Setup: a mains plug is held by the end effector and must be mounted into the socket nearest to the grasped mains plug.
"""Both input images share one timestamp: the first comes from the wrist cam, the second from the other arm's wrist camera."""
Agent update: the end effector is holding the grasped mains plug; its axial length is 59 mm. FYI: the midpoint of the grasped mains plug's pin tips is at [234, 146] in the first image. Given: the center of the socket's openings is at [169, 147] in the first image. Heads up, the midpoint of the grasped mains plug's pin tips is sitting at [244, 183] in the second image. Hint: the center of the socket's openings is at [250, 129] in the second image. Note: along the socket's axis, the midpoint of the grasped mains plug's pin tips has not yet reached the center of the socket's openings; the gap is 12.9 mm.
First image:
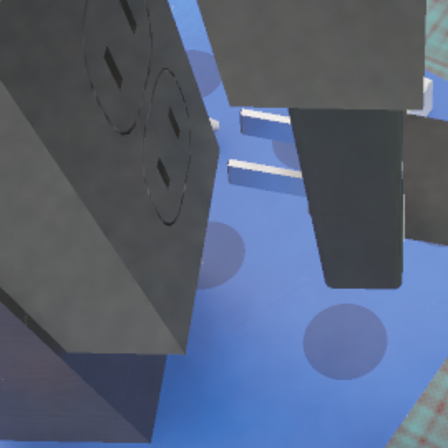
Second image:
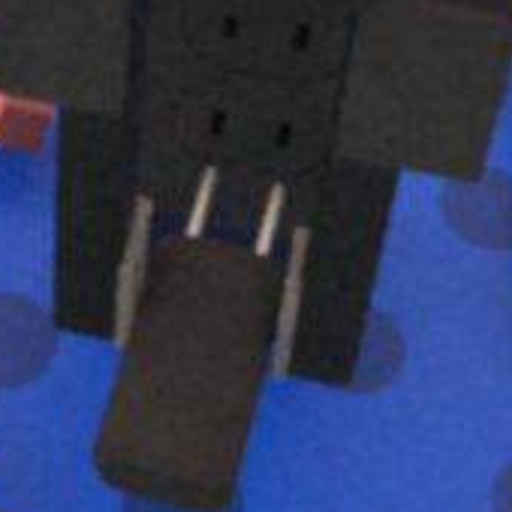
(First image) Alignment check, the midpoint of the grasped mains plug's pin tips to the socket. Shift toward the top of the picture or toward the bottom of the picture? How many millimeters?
Down, 0.6 mm

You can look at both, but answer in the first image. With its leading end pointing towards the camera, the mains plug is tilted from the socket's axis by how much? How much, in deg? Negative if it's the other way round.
5

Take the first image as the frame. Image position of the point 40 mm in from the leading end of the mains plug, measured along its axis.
[428, 180]

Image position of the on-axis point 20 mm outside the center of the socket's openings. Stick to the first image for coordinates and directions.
[268, 149]

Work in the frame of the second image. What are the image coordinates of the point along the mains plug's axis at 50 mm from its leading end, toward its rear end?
[173, 436]

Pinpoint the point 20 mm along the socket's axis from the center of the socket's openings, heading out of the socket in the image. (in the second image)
[233, 212]

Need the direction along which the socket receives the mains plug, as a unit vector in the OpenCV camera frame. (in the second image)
[0.19, -0.66, 0.73]

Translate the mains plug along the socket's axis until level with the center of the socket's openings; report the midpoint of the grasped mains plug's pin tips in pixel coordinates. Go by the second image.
[255, 131]

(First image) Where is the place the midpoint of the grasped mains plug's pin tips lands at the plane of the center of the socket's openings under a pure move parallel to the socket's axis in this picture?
[170, 144]

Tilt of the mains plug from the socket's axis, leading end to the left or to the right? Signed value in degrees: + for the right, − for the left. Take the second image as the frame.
4

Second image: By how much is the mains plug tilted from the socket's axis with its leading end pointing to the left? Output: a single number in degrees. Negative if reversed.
-4
